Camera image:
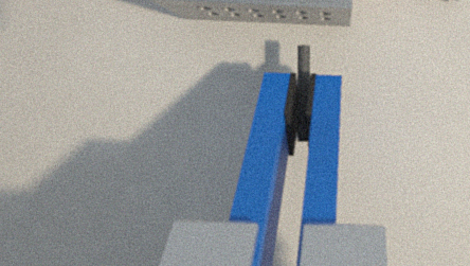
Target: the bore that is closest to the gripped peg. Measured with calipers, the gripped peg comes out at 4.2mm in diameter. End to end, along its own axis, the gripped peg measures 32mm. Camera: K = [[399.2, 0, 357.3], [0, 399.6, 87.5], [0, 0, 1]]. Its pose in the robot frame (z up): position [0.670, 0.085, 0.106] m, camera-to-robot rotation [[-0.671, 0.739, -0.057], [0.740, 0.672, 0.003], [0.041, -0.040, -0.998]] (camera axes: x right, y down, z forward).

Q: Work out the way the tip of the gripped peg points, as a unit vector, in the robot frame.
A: [-0.74, -0.68, -0.01]
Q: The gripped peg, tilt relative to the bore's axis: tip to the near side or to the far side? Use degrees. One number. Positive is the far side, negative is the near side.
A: 1
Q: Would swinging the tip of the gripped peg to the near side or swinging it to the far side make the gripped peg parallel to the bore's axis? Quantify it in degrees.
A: near side, 1°
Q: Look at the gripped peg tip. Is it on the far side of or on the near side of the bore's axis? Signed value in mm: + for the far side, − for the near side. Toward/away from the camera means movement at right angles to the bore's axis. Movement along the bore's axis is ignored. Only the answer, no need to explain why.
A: -1
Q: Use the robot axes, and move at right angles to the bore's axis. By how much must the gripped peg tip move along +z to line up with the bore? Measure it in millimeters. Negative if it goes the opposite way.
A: -1
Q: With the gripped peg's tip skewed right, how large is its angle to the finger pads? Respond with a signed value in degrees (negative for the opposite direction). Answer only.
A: -2
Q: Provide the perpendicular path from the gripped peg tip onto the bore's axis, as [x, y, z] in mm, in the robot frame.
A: [0.6, -0.7, -0.7]
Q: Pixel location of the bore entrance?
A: (302, 17)
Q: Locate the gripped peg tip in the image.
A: (303, 45)
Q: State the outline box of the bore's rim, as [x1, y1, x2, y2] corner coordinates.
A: [295, 16, 309, 19]
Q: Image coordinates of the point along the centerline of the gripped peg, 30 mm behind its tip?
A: (303, 136)
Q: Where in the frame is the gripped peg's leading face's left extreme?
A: (297, 45)
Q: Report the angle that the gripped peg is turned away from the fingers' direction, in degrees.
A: 42°
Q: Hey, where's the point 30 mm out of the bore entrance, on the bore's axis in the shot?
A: (298, 107)
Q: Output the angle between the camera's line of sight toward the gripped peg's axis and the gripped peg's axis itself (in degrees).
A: 81°
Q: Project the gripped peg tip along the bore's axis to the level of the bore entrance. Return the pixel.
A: (305, 17)
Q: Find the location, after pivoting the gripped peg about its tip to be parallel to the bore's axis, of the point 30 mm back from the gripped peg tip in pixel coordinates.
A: (300, 136)
